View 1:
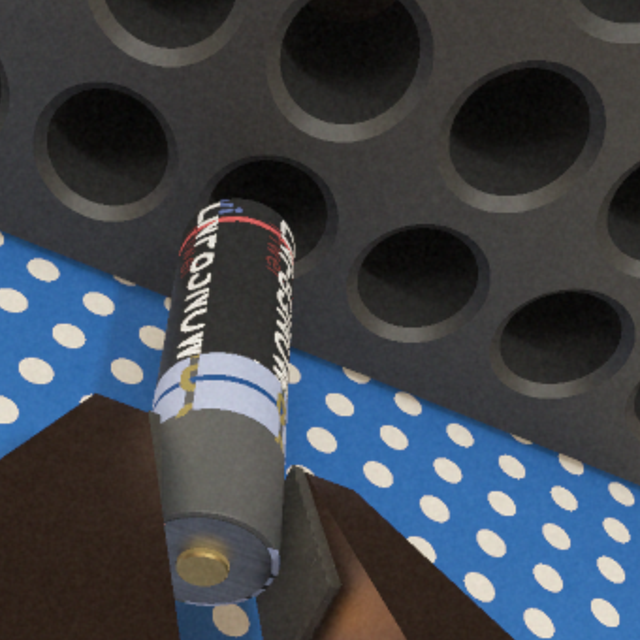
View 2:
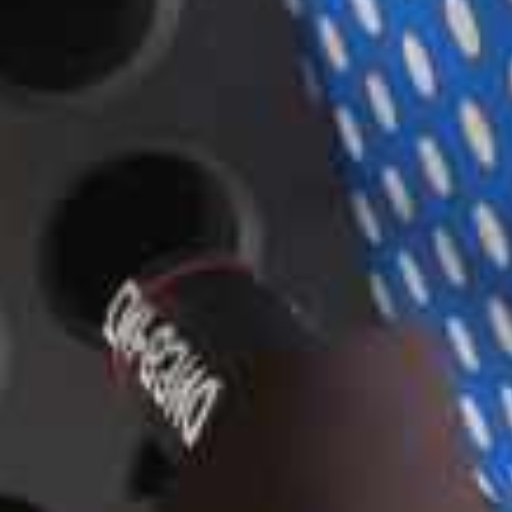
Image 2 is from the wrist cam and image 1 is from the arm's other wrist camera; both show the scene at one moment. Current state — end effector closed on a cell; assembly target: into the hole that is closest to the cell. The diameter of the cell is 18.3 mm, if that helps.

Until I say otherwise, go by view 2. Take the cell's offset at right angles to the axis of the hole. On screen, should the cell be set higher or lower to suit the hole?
higher

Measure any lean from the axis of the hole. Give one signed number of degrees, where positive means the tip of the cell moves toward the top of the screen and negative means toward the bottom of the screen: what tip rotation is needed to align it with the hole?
2.1
